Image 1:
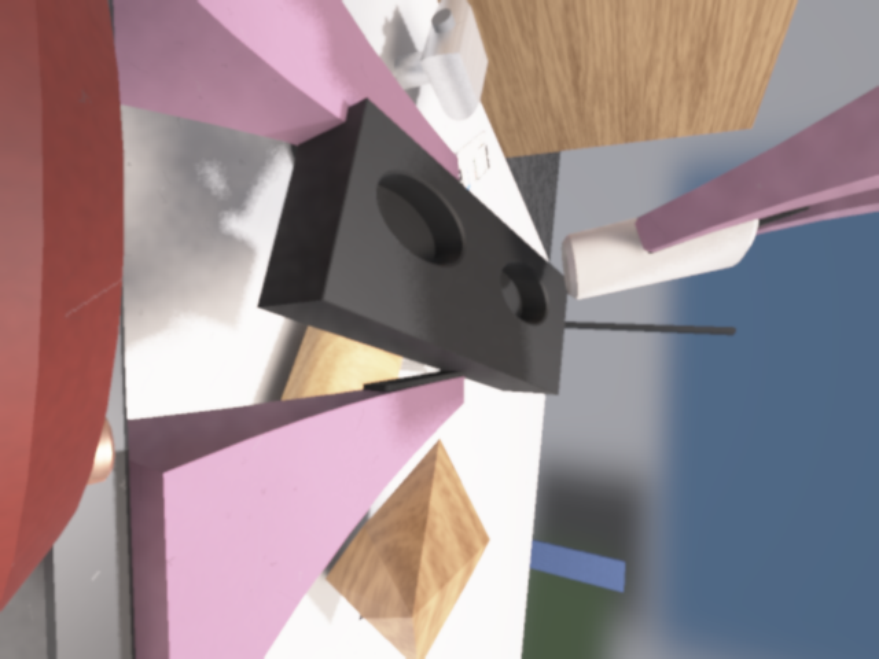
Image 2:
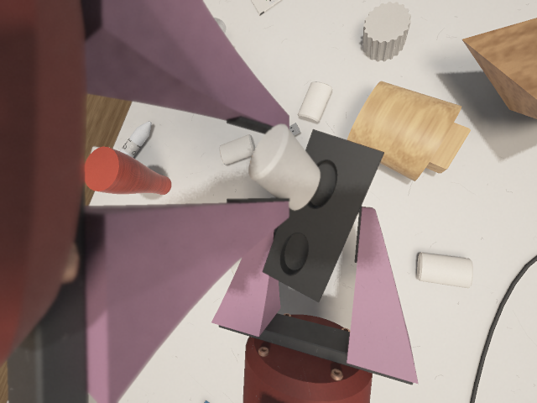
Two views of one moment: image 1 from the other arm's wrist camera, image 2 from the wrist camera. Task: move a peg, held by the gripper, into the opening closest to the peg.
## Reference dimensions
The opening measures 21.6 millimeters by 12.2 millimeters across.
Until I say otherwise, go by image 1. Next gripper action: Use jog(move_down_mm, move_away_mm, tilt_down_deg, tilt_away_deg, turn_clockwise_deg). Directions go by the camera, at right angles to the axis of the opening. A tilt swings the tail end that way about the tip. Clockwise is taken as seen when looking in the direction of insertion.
jog(4.1, 0.7, 7, -27, 0)

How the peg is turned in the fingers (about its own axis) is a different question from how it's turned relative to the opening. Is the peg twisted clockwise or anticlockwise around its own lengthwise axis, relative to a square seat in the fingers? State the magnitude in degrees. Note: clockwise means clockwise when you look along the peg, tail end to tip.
Clockwise, 20°
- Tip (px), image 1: (565,270)
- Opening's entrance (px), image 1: (526,294)
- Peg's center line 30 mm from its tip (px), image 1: (726,233)
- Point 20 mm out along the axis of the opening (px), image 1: (621,285)
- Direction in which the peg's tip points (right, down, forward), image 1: [-0.96, 0.21, 0.21]
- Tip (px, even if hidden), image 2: (305,188)
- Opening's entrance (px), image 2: (320,184)
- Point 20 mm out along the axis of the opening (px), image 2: (308,188)
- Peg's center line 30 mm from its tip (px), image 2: (269,153)
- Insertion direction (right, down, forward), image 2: [0.39, -0.13, 0.91]
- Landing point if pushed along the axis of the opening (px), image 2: (310,186)
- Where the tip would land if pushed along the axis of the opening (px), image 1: (523,275)
